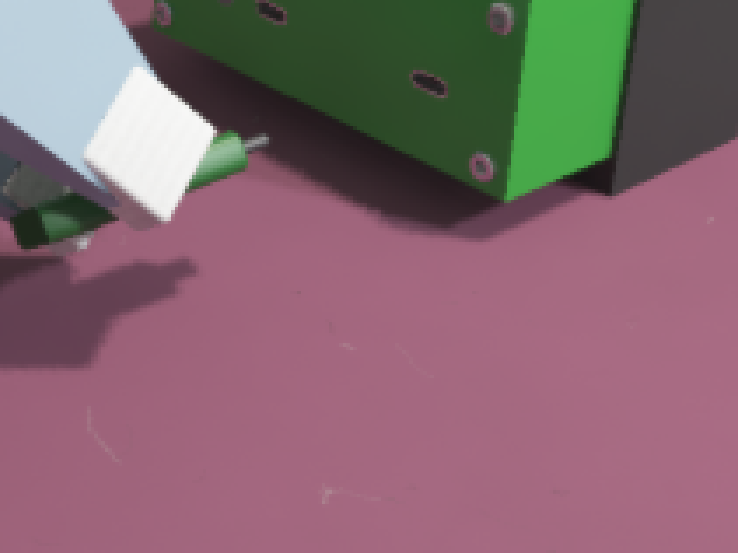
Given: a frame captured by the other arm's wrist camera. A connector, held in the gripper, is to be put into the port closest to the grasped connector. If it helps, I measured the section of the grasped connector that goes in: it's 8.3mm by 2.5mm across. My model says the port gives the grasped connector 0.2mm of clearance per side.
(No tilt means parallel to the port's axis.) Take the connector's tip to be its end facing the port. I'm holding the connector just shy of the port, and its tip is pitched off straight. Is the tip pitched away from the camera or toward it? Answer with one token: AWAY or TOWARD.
TOWARD
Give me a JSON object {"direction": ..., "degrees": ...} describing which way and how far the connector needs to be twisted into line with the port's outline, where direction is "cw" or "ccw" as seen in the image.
{"direction": "cw", "degrees": 34}
